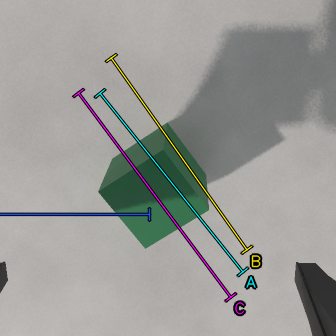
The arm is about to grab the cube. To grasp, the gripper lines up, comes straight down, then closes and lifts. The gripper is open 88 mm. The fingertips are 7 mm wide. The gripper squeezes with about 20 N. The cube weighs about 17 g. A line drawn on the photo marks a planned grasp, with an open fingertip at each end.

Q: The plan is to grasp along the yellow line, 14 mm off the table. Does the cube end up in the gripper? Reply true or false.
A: true
